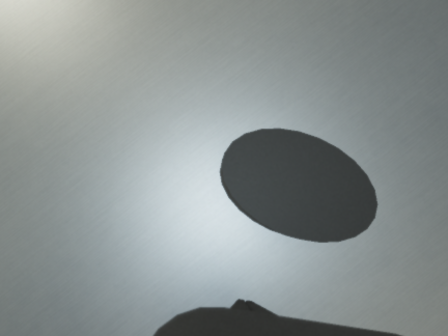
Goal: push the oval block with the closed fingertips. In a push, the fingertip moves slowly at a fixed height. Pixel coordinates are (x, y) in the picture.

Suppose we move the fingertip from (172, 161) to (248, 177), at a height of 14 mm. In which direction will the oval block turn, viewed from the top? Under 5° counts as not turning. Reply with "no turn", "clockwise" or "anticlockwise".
no turn
